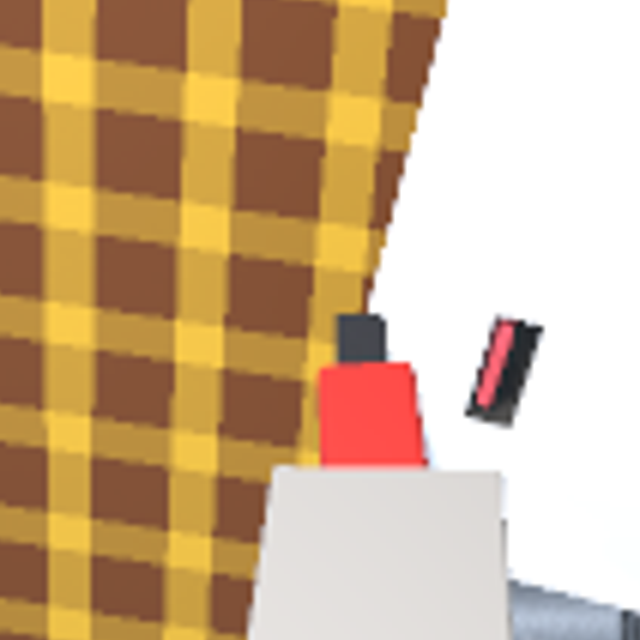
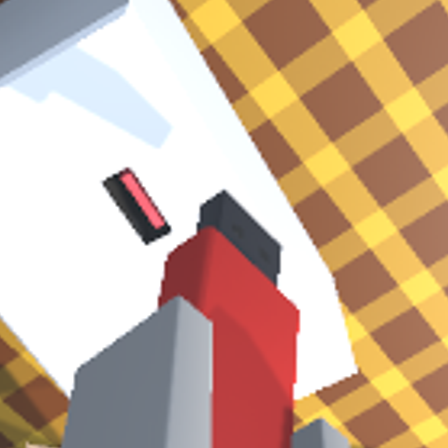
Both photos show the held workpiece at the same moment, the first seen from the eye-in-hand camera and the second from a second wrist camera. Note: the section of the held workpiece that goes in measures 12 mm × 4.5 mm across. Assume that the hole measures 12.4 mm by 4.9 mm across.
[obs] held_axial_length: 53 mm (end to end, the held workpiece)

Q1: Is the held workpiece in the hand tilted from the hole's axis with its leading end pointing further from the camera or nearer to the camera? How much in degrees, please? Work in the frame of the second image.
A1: 5 deg nearer
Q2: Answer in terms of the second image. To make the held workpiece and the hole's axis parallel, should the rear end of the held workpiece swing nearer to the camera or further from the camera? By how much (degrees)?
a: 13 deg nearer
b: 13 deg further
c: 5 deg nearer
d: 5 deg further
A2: c
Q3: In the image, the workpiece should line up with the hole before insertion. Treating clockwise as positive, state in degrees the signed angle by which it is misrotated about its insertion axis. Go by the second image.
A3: -13°
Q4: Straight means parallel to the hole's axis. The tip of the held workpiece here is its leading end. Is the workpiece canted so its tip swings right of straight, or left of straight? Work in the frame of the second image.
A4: Right
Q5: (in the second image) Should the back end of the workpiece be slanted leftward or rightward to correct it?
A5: It should be slanted rightward.
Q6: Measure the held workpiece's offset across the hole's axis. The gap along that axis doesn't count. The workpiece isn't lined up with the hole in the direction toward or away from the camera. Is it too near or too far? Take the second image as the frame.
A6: Too near
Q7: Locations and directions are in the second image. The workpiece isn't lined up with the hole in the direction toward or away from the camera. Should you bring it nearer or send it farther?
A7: Farther
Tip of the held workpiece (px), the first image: [359, 368]
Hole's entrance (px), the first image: [503, 372]
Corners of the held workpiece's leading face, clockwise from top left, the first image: [333, 313], [384, 311], [384, 420], [336, 422]
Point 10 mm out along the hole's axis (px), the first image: [496, 429]
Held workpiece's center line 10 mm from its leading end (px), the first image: [365, 433]
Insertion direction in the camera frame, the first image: [0.12, -0.52, 0.84]
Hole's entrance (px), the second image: [137, 207]
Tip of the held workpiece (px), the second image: [241, 225]
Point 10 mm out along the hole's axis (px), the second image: [139, 244]
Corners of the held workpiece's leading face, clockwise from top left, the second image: [199, 204], [224, 187], [283, 244], [258, 261]
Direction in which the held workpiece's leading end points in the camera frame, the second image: [0.09, -0.73, 0.67]
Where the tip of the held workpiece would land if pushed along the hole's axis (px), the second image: [234, 182]
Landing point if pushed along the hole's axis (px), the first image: [375, 305]
